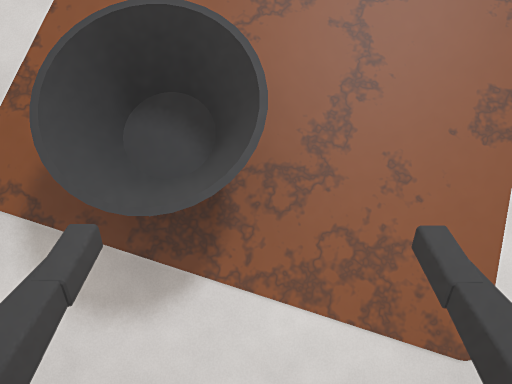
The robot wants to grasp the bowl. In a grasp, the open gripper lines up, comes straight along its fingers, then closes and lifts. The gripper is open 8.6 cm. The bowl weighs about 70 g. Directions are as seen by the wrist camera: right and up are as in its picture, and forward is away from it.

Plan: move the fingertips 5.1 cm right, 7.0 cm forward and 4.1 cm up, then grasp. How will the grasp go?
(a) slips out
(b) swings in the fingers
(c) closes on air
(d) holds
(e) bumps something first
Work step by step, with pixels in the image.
Open fingertips: [273, 127] and [463, 128]
Their height above the table: 2.6 cm
Way in: a finger hits the bowl at [255, 147].
Answer: e

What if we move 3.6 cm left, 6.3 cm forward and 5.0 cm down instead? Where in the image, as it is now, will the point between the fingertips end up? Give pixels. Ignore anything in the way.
[174, 336]

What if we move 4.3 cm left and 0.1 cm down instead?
[101, 241]

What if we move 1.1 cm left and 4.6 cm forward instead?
[228, 223]

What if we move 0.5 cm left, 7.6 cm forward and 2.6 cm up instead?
[246, 161]

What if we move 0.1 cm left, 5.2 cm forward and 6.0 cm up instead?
[255, 75]

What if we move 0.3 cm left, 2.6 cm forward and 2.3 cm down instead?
[247, 295]

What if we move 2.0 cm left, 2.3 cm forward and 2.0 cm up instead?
[196, 169]

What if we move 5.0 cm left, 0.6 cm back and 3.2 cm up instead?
[66, 116]
